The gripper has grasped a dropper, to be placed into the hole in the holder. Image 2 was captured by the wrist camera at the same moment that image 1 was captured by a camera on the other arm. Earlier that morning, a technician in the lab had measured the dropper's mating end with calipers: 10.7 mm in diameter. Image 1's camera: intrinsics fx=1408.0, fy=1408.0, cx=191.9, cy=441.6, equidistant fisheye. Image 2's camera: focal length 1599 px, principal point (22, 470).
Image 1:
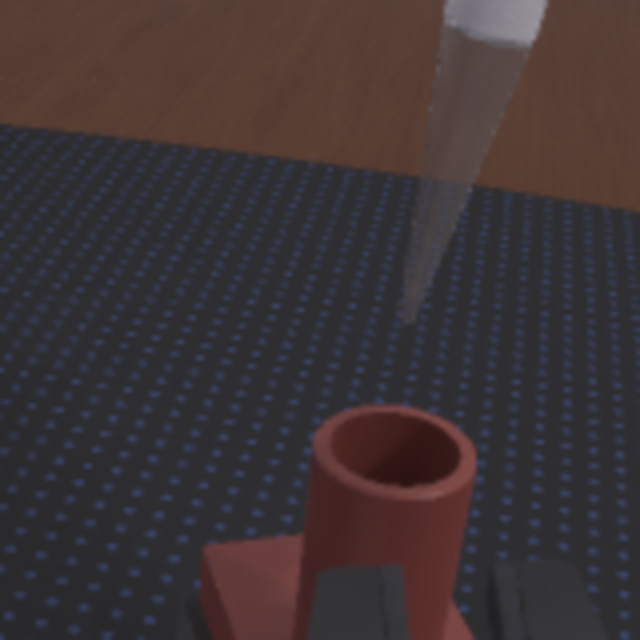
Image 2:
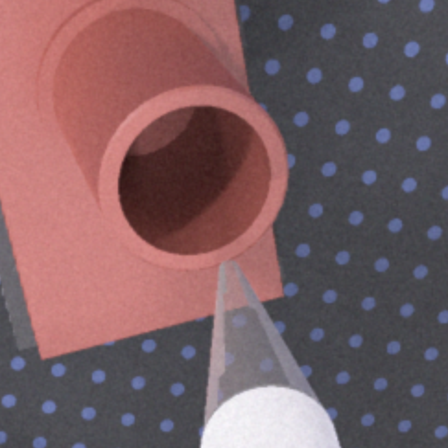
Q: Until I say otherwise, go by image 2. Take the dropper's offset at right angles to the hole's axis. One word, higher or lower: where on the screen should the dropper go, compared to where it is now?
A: higher
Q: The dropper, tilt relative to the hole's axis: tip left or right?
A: right
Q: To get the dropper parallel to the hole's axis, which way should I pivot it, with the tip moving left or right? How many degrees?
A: 8° left
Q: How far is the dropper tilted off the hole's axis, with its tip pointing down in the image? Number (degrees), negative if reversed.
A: -1
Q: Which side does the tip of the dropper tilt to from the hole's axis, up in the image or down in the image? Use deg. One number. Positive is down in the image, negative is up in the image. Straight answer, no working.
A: -1
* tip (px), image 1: (405, 319)
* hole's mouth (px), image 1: (395, 448)
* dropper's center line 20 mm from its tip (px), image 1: (446, 178)
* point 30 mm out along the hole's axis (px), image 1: (423, 243)
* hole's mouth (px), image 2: (194, 181)
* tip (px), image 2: (229, 269)
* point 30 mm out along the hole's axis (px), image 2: (259, 277)
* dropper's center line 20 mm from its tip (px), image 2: (246, 347)
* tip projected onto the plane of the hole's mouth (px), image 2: (195, 216)
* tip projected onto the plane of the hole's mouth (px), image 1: (390, 430)
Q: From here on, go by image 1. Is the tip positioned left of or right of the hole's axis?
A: left
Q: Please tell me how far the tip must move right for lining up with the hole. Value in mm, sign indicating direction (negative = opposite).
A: 1.0
